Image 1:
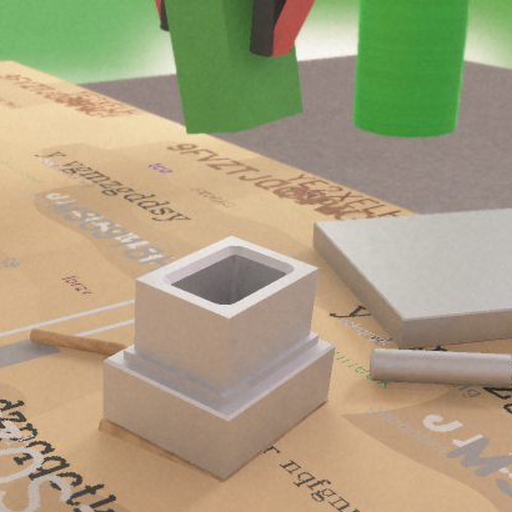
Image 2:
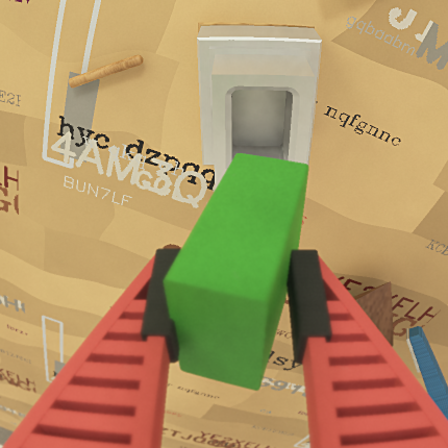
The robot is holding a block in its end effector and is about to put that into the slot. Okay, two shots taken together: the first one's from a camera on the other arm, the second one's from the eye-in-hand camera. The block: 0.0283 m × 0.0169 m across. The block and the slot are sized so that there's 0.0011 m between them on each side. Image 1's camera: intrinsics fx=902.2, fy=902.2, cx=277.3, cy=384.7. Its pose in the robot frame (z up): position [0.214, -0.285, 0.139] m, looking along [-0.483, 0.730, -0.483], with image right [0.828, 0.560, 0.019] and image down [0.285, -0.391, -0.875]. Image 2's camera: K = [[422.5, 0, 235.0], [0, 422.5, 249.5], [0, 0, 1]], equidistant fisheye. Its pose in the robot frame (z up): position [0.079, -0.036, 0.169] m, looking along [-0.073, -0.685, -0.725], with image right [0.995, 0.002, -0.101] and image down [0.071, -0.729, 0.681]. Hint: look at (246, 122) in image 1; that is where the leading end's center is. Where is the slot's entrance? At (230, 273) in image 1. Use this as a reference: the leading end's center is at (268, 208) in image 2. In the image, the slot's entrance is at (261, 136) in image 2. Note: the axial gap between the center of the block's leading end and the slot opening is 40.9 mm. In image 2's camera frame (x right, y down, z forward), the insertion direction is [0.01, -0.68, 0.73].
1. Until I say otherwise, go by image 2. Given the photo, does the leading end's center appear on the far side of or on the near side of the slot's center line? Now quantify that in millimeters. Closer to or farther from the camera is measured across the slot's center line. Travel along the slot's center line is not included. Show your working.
Image 2: leading end at (268, 208), slot at (261, 136)
Image 1: leading end at (246, 122), slot at (230, 273)
Let g be the gap along the axis, d the offset away from image 2's camera, and s the offset to the right in image 2
s ≈ 0.2 mm
In image 2 it looks 17.5 mm out along the axis: 0.47 g + 0.88 d = 17.5
In image 1 it looks 37.7 mm out along the axis: 0.91 g - 0.37 d - 0.2 s = 37.7
Solving: g = 40.7 mm, d = -1.9 mm
So: 1.9 mm to the near side

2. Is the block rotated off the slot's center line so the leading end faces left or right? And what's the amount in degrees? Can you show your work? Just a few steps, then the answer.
Leading end at (268, 208)
30 mm back along its center line: (233, 300)
If it were straight, that would be at (276, 305)
The difference has a component of 43.1 px left
At about 5.24 px/mm, that's 43.1 / 5.24 = 8.2 mm
Its back end leans asin(8.2 / 30) = 16° that way, so its leading end points right
So: 16 degrees right

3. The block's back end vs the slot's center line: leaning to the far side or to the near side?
near side
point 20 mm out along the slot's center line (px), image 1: (235, 203)
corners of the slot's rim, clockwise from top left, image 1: (167, 279), (235, 247), (290, 267), (224, 303)
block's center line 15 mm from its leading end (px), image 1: (237, 59)
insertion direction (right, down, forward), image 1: [-0.10, 0.84, 0.53]
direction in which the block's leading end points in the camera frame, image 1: [0.13, 0.91, 0.39]
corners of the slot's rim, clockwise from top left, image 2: (231, 92), (294, 93), (287, 175), (231, 175)
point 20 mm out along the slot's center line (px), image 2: (264, 168)
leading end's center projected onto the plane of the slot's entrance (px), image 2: (261, 130)
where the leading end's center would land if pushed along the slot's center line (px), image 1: (234, 271)

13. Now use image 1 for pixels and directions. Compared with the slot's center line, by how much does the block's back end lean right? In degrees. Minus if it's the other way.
-13

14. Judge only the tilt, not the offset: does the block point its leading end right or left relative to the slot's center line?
right
